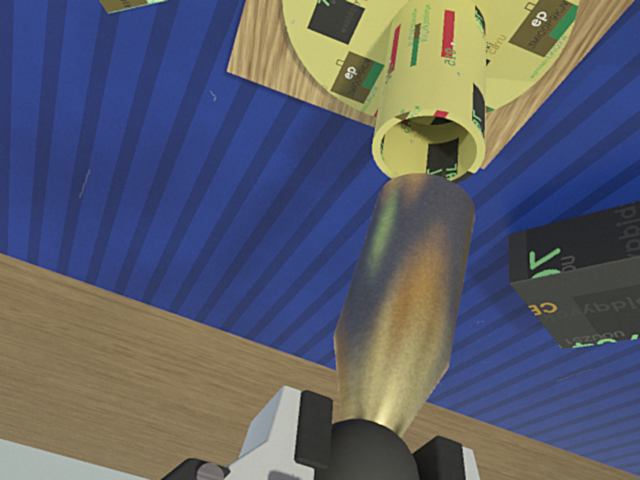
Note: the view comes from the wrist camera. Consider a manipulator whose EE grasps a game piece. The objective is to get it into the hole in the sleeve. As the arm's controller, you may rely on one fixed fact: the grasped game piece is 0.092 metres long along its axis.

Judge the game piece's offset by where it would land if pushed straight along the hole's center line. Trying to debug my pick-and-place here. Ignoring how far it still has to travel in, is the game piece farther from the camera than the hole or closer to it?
Farther

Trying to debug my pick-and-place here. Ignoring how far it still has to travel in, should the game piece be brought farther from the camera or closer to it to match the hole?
Closer

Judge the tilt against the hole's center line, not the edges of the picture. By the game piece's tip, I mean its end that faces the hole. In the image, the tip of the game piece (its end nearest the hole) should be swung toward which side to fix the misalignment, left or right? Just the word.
left

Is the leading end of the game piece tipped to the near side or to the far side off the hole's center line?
Far side

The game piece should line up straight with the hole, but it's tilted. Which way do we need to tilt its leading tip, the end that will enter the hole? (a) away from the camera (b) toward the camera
b

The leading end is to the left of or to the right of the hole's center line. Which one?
Right

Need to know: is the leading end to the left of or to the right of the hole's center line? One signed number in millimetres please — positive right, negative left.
0.8

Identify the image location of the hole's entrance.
(427, 151)

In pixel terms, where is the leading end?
(425, 208)

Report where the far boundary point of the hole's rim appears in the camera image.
(425, 183)

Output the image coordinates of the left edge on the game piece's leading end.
(379, 200)

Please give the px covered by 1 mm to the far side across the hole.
2.3

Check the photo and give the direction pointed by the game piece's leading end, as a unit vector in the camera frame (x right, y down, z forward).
[0.28, -0.74, 0.61]

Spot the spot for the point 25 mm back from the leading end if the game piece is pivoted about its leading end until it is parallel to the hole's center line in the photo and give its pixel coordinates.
(419, 281)

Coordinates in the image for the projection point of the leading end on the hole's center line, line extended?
(423, 203)

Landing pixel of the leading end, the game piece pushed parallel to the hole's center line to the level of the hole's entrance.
(429, 156)
